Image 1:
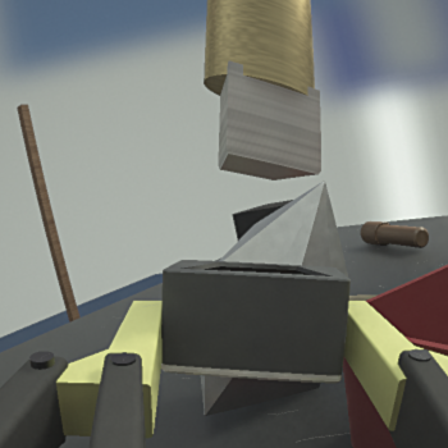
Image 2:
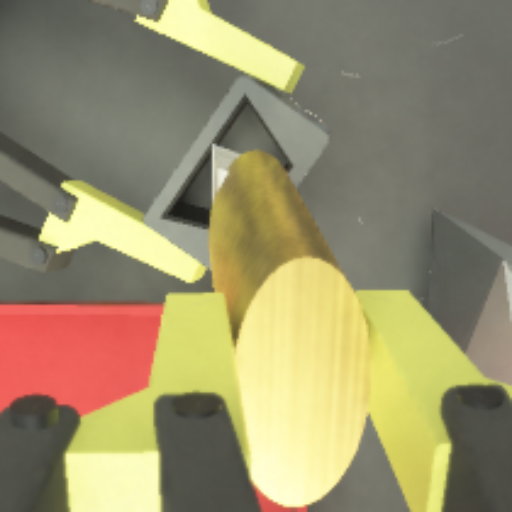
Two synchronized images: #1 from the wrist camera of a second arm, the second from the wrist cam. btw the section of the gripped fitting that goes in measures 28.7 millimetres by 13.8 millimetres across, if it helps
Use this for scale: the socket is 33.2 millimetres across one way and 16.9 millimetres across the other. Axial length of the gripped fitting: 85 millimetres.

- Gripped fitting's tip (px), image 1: [261, 169]
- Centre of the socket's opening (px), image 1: [257, 267]
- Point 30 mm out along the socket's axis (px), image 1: [261, 147]
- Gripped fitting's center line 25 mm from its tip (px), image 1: [262, 83]
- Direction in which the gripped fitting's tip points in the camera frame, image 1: [-0.04, 1.00, 0.00]
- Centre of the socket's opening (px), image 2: [234, 179]
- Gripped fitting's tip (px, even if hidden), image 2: [245, 210]
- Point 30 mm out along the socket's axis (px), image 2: [220, 198]
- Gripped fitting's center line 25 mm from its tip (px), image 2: [256, 245]
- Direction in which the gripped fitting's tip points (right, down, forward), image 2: [0.00, -0.36, 0.93]
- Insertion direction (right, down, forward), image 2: [0.16, -0.27, 0.95]
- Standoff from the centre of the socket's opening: 25 mm
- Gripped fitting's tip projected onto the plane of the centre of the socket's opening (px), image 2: [254, 193]
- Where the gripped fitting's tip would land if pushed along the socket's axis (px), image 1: [257, 265]

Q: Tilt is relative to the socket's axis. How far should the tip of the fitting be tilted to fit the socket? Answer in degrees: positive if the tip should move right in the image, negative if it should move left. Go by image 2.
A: +10°

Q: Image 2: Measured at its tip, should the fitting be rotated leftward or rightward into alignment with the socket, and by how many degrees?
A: Rightward, 10°

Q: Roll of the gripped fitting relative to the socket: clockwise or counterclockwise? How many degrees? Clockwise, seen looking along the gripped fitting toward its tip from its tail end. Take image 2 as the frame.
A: 34° counterclockwise

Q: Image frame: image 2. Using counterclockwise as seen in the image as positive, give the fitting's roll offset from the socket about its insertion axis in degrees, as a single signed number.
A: 34

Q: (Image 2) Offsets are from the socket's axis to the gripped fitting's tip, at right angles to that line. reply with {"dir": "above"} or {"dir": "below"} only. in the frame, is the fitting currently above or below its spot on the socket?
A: {"dir": "below"}

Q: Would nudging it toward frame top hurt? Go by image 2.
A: No

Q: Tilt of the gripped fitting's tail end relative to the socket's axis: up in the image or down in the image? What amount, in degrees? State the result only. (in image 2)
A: 5° down

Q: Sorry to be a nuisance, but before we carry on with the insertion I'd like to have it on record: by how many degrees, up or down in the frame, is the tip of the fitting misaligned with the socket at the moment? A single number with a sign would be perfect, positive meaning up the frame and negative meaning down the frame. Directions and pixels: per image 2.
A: +5°

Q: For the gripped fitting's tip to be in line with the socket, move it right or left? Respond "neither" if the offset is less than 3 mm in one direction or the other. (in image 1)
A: neither
